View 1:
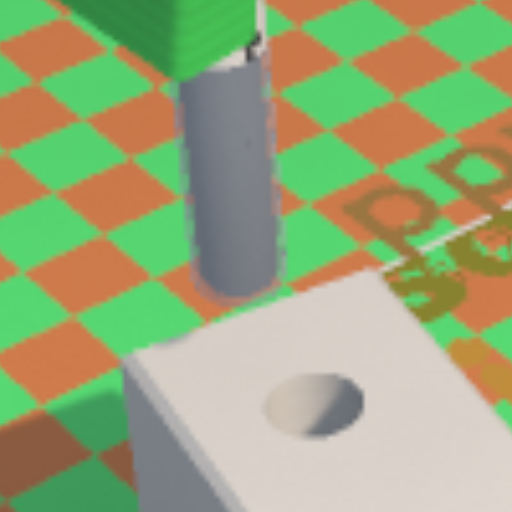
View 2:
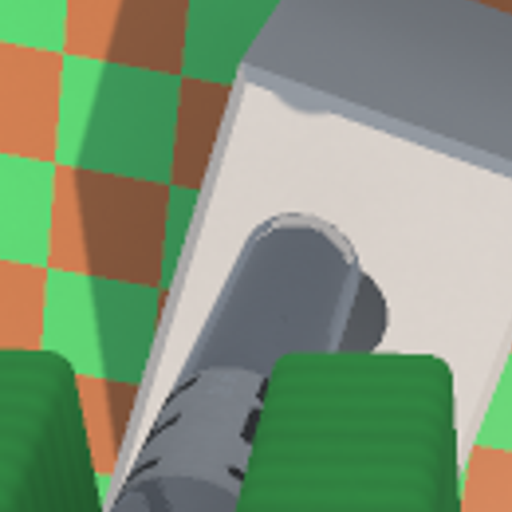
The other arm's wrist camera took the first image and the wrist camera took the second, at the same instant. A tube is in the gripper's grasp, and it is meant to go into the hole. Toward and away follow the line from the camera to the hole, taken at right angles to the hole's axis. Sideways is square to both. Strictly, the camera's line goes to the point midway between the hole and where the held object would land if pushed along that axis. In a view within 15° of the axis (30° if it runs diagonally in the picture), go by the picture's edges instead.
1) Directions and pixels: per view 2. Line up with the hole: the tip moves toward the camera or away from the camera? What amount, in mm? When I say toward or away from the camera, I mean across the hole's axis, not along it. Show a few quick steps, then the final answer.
View 2: tip at [302, 264], hole at [328, 313]
View 1: tip at [240, 280], hole at [314, 405]
Let g be the gap along the axis, d the offset away from view 2's camera, and s the offset to the right in view 2
s ≈ -3.4 mm
In view 2 it looks -2.8 mm out along the axis: 0.43 g + 0.9 d + 0.02 s = -2.8
In view 1 it looks 12.7 mm out along the axis: 0.76 g - 0.61 d + 0.23 s = 12.7
Solving: g = 11.1 mm, d = -8.3 mm
Answer: 8.3 mm away
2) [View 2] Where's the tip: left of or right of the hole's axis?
left
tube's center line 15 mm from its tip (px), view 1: [228, 156]
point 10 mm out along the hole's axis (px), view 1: [307, 326]
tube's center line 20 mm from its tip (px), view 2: [254, 377]
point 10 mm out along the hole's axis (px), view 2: [310, 364]
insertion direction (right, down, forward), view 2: [0.00, -0.43, 0.90]
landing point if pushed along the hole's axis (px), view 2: [323, 212]
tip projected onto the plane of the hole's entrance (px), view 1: [249, 368]
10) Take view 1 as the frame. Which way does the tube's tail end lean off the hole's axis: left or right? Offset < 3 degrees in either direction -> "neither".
neither
